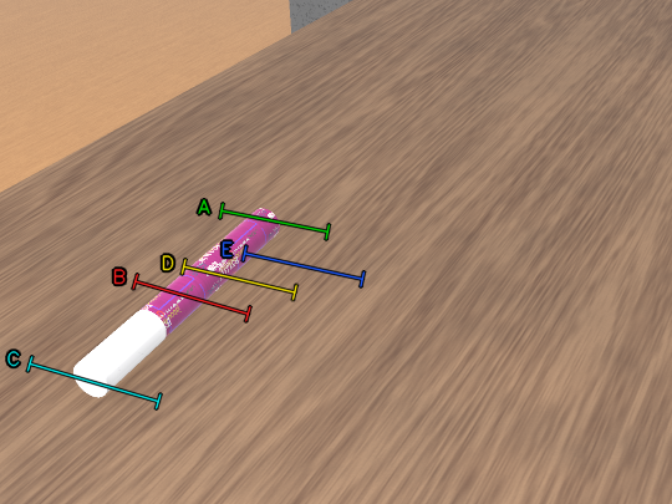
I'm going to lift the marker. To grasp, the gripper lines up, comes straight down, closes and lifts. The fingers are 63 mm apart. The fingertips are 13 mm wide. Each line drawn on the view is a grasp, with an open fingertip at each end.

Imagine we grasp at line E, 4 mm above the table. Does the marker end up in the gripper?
No.
